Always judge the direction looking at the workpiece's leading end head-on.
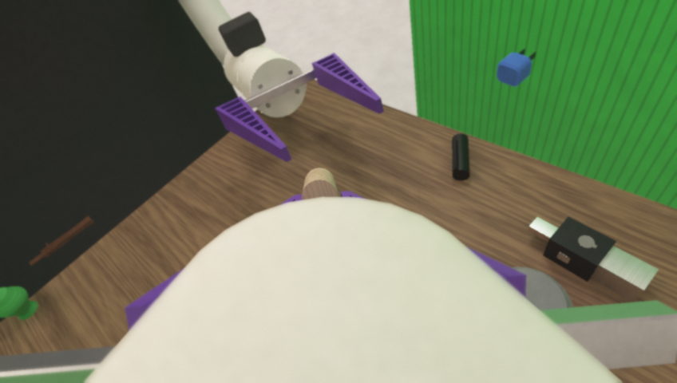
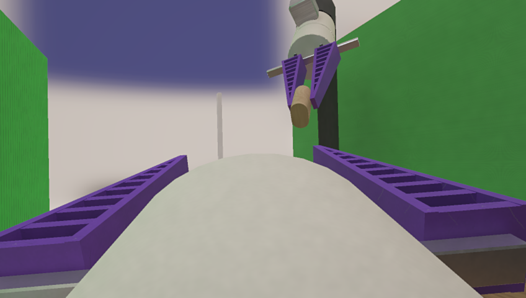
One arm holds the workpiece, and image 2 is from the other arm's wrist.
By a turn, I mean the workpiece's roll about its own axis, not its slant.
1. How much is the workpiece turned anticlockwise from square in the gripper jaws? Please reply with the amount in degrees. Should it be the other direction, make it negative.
-14

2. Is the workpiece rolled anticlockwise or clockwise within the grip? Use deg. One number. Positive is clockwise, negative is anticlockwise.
14
